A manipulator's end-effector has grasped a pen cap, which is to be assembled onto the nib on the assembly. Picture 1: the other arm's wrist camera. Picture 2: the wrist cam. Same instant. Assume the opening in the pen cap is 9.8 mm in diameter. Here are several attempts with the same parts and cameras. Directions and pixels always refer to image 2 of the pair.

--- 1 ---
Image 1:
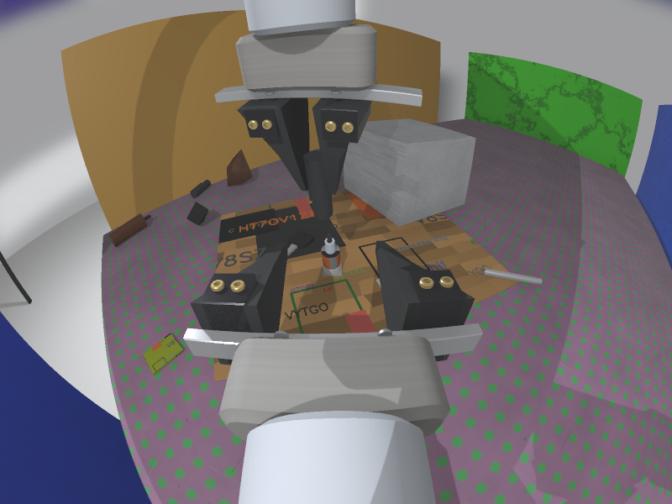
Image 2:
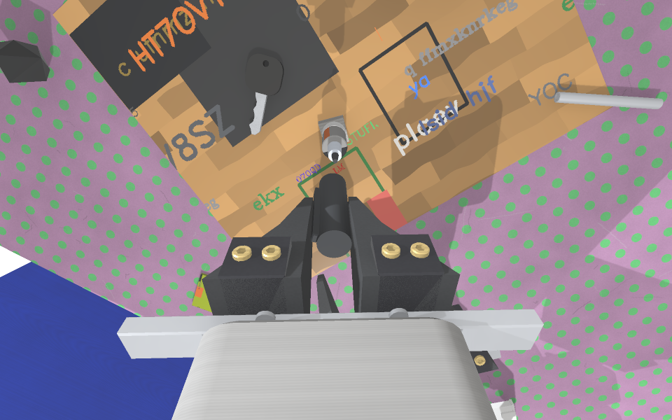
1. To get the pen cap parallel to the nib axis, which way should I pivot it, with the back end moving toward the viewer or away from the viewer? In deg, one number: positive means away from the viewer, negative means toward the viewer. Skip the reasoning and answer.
0
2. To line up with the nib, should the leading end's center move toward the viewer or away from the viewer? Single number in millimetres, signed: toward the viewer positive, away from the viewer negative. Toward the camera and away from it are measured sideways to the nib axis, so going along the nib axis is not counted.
1.7

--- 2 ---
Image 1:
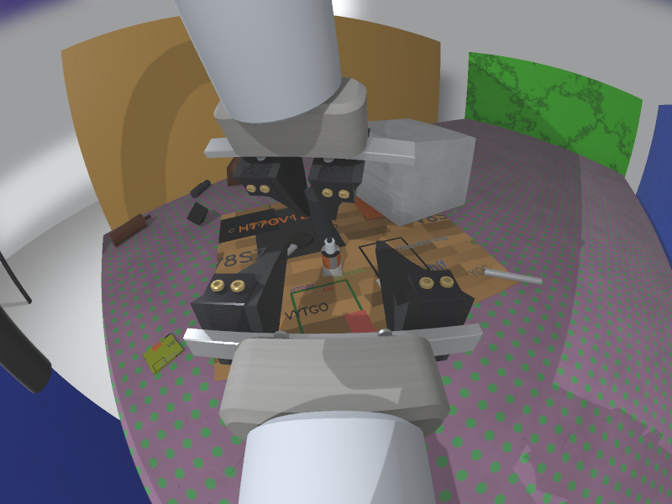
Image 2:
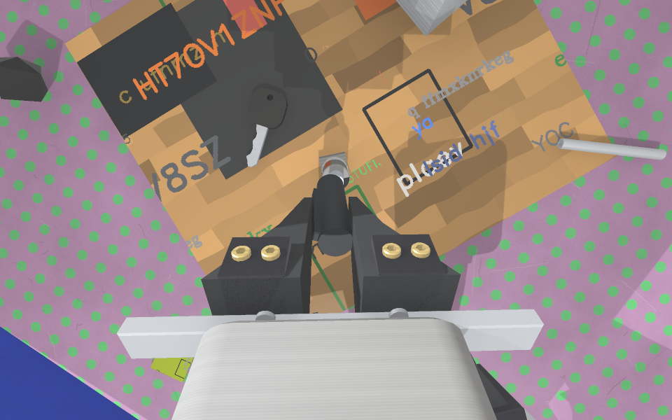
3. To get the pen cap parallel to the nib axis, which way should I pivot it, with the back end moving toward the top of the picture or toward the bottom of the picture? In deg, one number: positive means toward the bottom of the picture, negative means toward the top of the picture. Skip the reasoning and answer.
-13
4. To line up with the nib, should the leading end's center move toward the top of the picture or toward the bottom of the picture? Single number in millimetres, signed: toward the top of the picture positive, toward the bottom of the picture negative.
-0.9

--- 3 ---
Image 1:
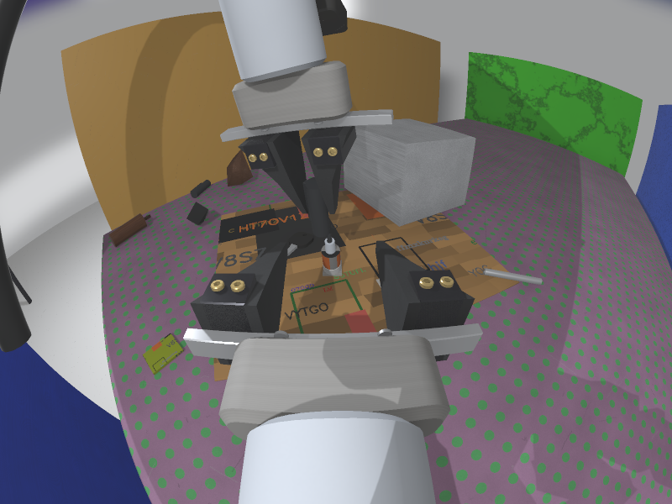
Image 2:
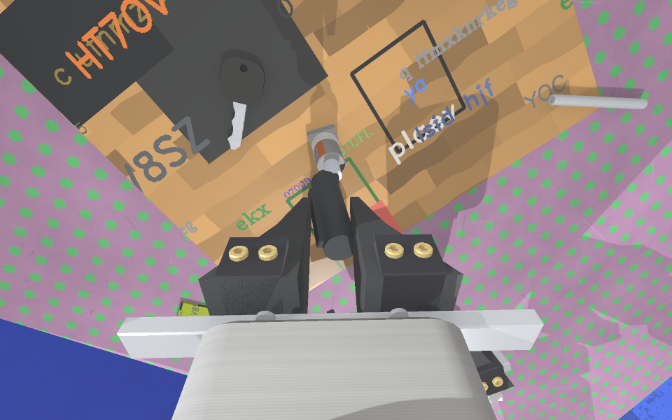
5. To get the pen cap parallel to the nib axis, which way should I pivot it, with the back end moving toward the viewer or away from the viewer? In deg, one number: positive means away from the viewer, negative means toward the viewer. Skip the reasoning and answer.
0
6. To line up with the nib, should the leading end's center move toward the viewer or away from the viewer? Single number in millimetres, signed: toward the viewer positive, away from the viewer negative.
-3.7

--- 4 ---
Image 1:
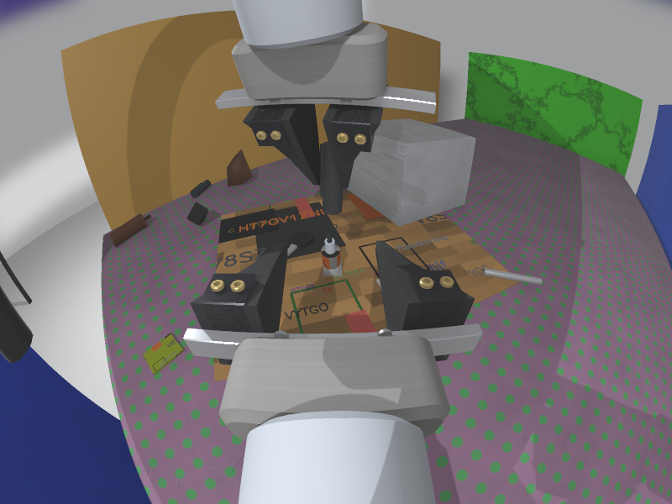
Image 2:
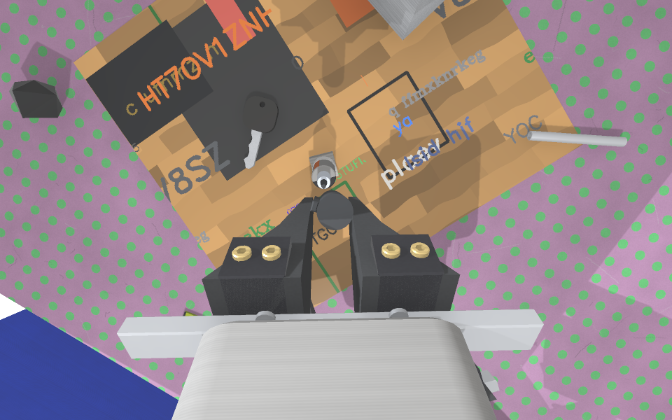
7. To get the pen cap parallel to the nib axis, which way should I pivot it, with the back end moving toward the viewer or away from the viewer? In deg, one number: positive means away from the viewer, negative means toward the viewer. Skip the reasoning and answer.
16
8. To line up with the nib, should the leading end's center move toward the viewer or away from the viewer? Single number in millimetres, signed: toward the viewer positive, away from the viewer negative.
0.6
